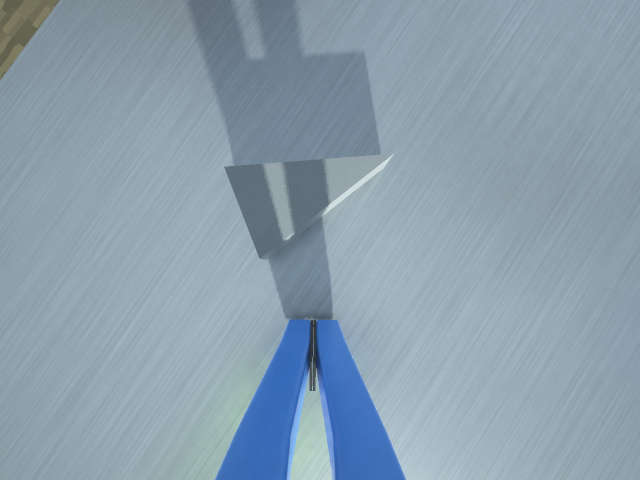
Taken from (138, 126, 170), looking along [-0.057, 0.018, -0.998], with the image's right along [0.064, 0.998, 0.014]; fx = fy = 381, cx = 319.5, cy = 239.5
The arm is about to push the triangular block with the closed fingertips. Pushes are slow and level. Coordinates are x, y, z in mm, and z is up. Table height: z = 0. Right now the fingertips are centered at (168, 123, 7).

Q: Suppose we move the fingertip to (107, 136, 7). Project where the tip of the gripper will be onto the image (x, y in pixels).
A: (332, 189)

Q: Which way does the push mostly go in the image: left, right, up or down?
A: up

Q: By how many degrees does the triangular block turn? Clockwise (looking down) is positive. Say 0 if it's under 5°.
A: -25
